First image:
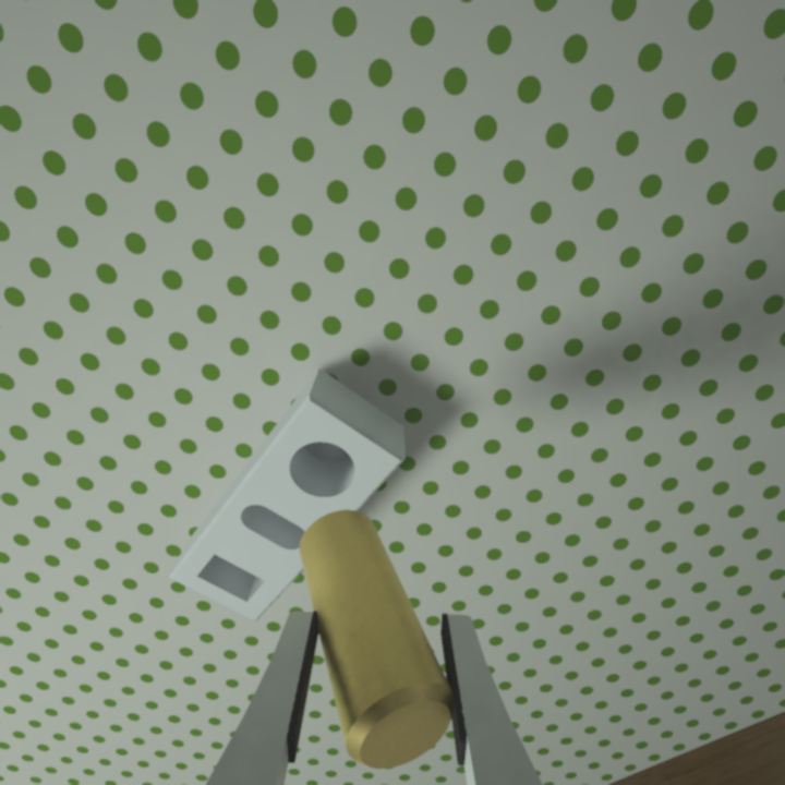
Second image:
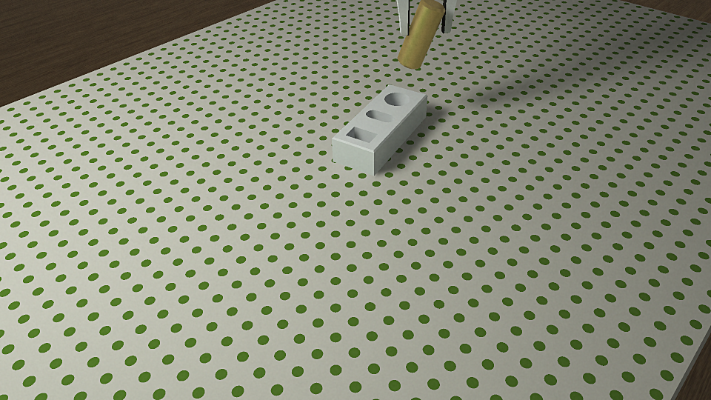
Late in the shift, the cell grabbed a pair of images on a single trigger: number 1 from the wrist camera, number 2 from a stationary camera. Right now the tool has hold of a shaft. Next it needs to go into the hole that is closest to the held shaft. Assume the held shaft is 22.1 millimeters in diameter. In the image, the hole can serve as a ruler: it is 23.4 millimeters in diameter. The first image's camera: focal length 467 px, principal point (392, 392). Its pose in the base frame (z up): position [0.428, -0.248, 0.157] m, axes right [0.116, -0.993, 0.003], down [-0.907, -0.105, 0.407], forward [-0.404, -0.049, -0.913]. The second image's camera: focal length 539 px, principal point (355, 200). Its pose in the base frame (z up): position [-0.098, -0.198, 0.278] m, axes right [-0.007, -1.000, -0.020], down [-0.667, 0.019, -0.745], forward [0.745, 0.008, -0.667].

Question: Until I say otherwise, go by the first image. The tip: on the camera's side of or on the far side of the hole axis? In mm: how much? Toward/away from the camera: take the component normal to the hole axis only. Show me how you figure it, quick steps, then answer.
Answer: The first image: tip at (336, 537), hole at (322, 470)
The second image: tip at (408, 63), hole at (397, 99)
Let g be the gap along the axis, d the offset away from the first image's camera, and s the offset to the right in the first image
s ≈ 8.6 mm
In the first image it looks 17.6 mm out along the axis: 0.56 g + 0.82 d - 0.04 s = 17.6
In the second image it looks 30.7 mm out along the axis: 0.86 g - 0.52 d - 0.01 s = 30.7
Solving: g = 34.7 mm, d = -1.8 mm
Answer: 1.8 mm to the camera's side
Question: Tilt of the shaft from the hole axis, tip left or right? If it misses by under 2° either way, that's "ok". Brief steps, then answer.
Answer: Tip at (336, 537)
50 mm back along its center line: (396, 706)
If it were straight, that would be at (308, 719)
The difference has a component of 84.5 px right
At about 5.14 px/mm, that's 84.5 / 5.14 = 16.4 mm
Its rear end leans asin(16.4 / 50) = 19° that way, so its tip points left
Answer: left
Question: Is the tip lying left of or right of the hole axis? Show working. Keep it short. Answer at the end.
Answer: Tip at (336, 537), hole at (322, 470)
Gap along the axis ≈ 34.8 mm
Pushed straight in, it lands at (347, 469)
Its miss has a component of 24.3 px right
Scale that way ≈ 2.82 px/mm
Offset = 24.3 / 2.82 = 8.6 mm
Answer: right
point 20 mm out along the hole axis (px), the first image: (313, 505)
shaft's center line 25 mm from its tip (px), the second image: (419, 37)
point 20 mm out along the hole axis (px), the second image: (397, 79)
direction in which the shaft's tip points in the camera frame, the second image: [-0.31, 0.72, 0.61]
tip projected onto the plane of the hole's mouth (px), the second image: (406, 98)
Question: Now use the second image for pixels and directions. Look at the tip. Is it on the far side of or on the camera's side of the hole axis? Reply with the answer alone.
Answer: far side
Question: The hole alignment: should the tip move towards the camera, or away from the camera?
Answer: towards
